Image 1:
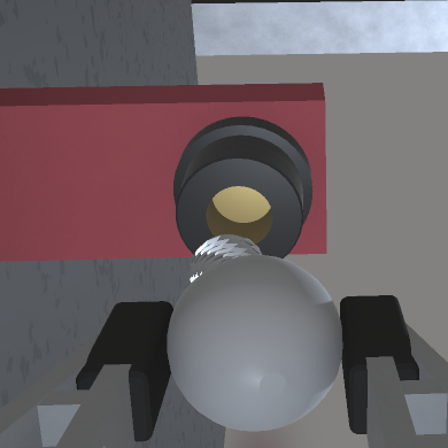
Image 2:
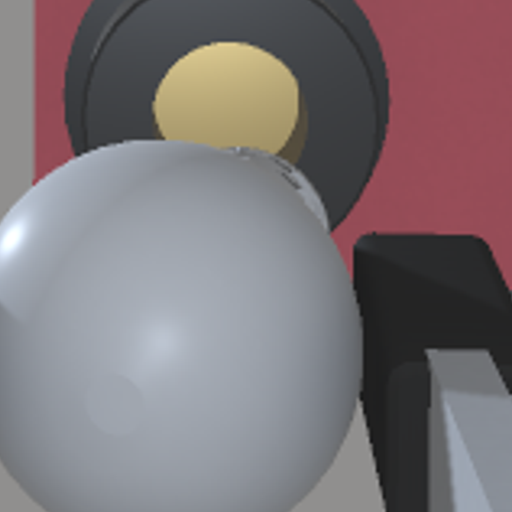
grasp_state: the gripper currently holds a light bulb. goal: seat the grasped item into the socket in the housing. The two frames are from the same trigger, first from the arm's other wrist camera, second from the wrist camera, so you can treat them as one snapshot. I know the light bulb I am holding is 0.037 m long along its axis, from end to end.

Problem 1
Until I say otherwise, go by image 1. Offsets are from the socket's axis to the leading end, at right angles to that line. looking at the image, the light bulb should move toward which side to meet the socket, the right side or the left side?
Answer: the right side
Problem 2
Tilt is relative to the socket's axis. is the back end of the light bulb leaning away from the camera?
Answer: no
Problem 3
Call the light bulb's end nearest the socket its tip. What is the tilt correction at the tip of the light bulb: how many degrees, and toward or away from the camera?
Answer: 6° toward the camera
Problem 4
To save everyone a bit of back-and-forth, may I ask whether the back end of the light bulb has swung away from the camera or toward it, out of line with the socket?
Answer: Toward
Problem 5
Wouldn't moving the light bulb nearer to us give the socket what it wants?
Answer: No
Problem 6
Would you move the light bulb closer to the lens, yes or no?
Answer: No
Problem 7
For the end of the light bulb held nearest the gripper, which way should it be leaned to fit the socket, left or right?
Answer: left
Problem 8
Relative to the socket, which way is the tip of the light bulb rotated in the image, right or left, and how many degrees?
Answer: Left, 12 degrees
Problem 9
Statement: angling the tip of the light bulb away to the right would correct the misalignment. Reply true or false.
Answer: true
